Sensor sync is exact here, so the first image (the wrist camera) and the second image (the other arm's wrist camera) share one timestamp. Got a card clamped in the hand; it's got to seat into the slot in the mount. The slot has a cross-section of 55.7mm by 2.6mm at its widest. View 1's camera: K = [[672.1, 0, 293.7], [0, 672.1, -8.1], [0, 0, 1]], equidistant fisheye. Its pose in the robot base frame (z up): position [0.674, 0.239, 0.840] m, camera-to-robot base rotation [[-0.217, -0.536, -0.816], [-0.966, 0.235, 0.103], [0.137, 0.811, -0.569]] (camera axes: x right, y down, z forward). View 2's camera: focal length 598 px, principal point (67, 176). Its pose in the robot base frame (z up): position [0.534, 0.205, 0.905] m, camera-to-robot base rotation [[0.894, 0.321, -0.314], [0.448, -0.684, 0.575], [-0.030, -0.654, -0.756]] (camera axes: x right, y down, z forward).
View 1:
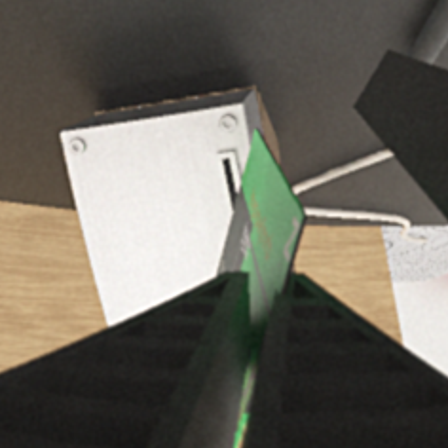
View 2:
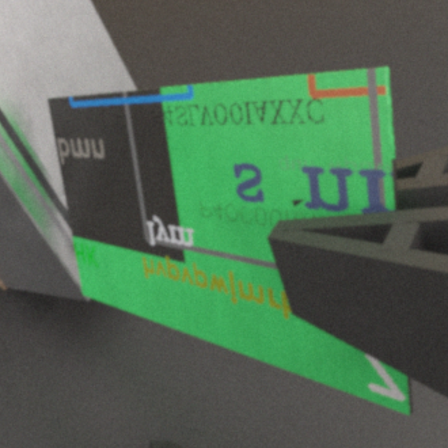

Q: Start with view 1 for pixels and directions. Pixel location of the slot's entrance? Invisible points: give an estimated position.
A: (243, 244)

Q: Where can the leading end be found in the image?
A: (233, 213)

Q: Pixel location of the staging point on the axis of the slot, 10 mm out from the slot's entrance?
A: (240, 255)

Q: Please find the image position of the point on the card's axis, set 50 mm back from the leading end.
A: (247, 277)

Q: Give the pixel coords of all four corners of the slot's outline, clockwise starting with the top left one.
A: (221, 158), (229, 157), (265, 323), (257, 324)

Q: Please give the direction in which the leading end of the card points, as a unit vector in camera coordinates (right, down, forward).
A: [-0.15, 0.03, 0.99]

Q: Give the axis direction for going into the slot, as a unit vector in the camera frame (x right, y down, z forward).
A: [0.03, 0.03, 1.00]

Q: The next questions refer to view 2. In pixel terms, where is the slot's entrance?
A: (34, 167)

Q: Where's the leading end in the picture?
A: (66, 199)

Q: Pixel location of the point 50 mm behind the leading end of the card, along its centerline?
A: (212, 221)

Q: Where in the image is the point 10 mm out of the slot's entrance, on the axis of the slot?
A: (60, 166)

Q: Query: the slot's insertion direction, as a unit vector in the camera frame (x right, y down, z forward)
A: [-0.70, 0.03, 0.72]

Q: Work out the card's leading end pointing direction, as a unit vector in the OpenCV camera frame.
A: [-0.57, -0.06, 0.82]

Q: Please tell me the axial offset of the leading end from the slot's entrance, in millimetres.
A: 3.8 mm

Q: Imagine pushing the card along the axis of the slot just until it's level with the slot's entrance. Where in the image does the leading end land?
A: (56, 199)

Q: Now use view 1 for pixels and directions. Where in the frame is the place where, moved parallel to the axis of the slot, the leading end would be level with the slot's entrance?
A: (234, 209)

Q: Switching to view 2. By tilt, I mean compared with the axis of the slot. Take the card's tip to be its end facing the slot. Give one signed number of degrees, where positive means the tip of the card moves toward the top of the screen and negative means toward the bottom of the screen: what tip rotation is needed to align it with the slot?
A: -5

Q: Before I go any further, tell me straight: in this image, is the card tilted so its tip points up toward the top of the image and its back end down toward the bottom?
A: Yes

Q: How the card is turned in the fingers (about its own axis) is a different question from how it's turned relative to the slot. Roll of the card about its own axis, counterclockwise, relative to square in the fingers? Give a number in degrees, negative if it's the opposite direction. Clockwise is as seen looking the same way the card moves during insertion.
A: -16

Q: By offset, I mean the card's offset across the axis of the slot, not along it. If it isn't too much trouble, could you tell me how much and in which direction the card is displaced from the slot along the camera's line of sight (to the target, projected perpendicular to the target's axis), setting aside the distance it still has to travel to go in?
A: 7.6 mm away from the camera

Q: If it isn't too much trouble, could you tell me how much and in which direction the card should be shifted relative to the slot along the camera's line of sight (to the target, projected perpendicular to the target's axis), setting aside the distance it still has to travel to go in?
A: 7.6 mm toward the camera

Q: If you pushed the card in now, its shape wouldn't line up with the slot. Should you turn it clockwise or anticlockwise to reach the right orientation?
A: Turn it anticlockwise.

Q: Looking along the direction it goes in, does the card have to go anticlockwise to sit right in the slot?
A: Yes

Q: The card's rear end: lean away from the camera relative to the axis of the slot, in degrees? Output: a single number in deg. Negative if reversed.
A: -9

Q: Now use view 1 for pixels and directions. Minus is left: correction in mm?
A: 6.0 mm

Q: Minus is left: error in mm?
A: -6.0 mm
